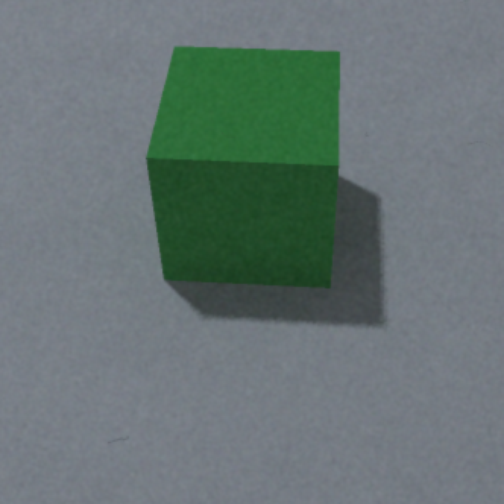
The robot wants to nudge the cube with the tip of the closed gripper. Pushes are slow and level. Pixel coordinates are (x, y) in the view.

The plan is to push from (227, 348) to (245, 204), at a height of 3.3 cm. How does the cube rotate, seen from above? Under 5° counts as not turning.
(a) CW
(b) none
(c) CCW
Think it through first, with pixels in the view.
In the view, it goes mostly up.
The center of mass is at (251, 165). Projected to the push's height, it's at (251, 160).
The push's line passes through the center of mass.
Pushing up, through the center of mass, slides it with almost no turn.
Answer: b
